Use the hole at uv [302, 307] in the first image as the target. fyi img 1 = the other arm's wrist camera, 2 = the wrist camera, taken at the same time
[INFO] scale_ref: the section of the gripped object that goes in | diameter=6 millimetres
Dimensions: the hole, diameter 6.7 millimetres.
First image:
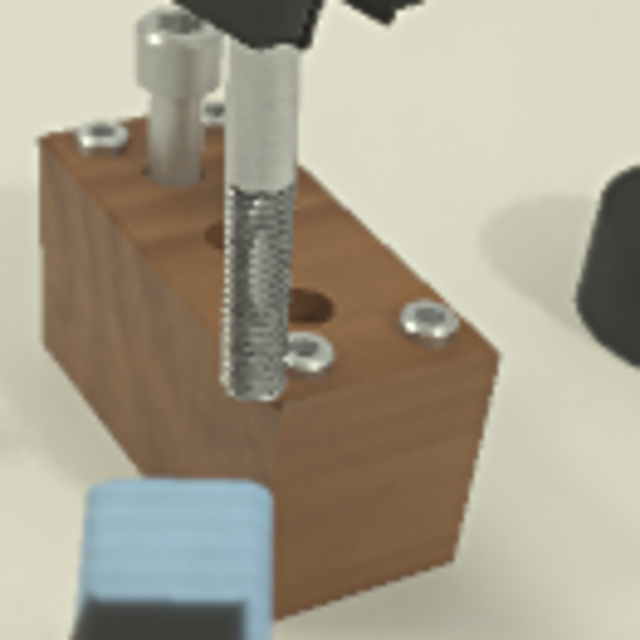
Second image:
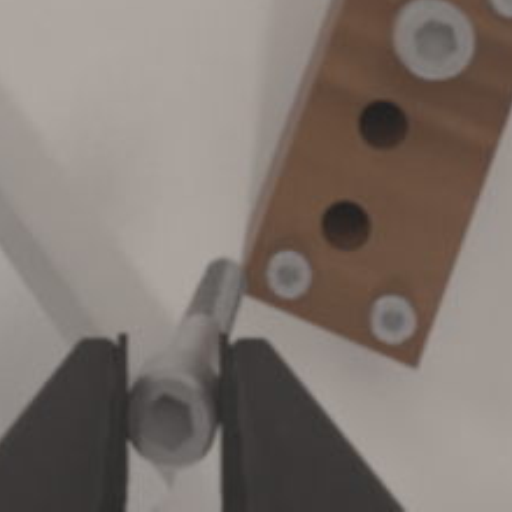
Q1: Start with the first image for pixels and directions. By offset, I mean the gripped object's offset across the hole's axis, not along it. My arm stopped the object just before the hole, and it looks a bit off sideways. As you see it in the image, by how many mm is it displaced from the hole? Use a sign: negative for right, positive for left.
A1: +3.9 mm
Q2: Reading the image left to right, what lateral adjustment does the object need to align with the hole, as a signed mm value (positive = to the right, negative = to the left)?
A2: +3.9 mm
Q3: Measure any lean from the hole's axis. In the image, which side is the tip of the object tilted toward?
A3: Right
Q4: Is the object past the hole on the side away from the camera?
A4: No
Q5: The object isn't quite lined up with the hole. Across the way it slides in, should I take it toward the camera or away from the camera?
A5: away
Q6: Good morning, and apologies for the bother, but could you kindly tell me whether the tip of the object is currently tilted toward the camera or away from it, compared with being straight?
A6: Away
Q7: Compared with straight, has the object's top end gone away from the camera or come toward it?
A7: Toward
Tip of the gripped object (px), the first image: (254, 383)
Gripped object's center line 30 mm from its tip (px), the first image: (263, 70)
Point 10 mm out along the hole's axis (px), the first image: (313, 216)
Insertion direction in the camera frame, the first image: [-0.07, 0.68, 0.73]
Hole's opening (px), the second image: (345, 226)
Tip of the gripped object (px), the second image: (225, 279)
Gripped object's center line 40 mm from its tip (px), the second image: (171, 414)
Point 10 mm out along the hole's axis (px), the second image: (349, 250)
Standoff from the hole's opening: 2.3 mm
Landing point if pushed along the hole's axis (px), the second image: (226, 273)
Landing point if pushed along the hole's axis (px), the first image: (252, 403)
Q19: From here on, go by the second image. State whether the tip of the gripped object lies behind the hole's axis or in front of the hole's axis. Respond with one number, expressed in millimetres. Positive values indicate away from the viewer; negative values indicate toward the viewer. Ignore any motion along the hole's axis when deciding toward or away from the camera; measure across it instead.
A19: 7.5
